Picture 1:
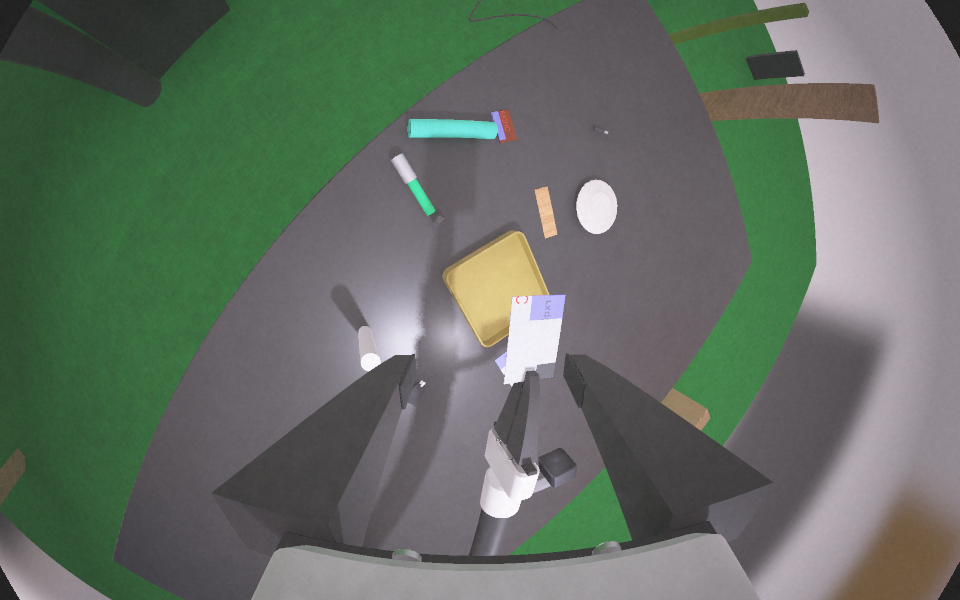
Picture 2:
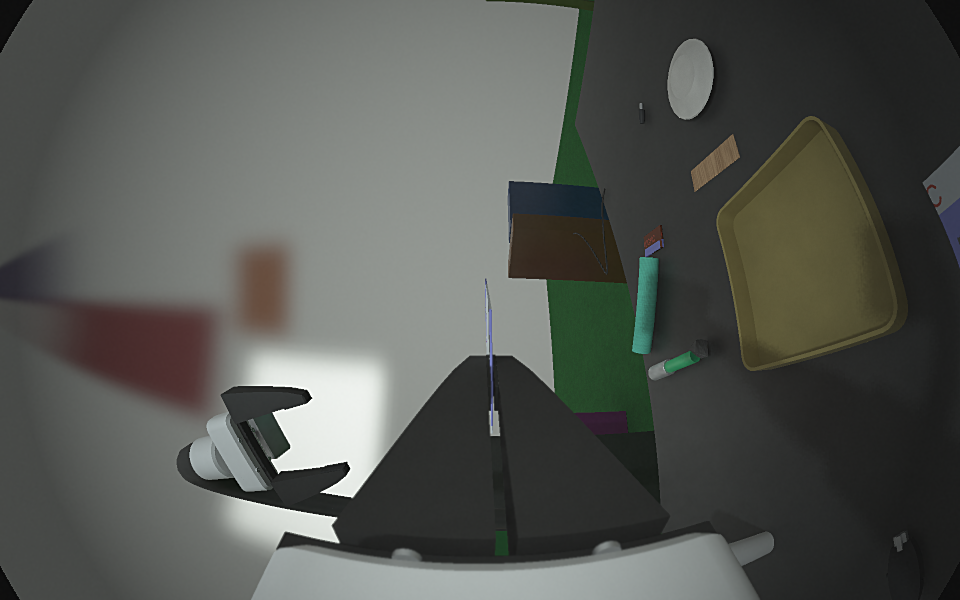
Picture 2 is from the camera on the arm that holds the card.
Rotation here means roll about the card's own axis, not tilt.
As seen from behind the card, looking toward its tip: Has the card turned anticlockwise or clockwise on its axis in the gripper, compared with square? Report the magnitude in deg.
1.4° anticlockwise

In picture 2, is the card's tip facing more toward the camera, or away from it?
away

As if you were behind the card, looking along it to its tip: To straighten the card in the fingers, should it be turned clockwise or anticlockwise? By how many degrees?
1.4° clockwise
